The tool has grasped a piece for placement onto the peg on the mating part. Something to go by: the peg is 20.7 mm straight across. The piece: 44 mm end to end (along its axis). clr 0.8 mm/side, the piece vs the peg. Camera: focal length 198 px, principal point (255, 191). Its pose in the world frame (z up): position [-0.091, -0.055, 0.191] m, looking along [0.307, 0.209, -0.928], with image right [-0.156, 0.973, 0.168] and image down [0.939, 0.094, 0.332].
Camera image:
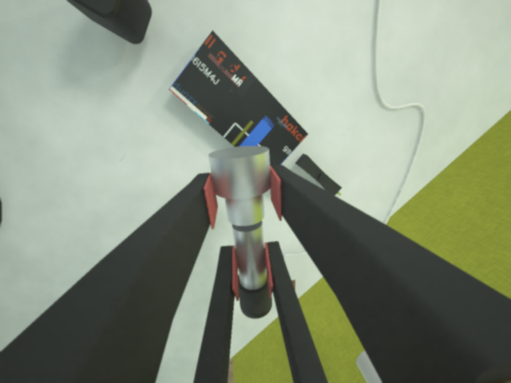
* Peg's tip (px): (247, 223)
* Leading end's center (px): (246, 216)
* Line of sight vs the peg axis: 59°
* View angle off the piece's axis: 61°
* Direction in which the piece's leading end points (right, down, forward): [0.08, 0.92, 0.38]
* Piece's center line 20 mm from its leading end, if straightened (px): (243, 188)
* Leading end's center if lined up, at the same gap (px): (246, 218)
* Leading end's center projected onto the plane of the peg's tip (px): (246, 221)

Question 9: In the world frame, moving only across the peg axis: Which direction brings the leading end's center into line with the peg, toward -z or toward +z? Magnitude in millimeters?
2.7 mm +z

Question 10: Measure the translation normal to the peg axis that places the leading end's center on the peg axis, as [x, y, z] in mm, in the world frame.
[0.1, -0.2, 2.7]

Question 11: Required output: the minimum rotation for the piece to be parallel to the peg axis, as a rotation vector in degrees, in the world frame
[0, 0, 0]
